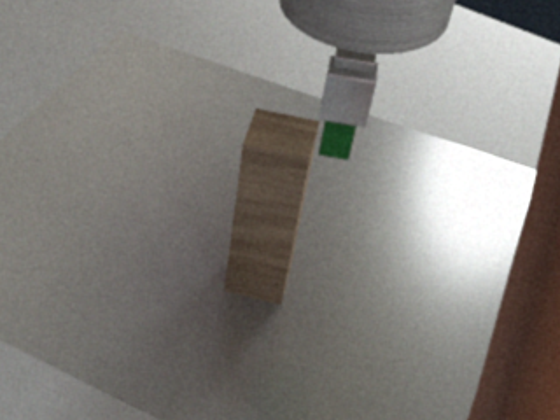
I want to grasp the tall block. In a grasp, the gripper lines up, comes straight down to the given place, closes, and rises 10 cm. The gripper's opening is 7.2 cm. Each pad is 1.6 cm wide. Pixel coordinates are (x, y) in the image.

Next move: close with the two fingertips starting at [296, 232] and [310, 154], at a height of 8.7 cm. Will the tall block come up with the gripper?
Yes
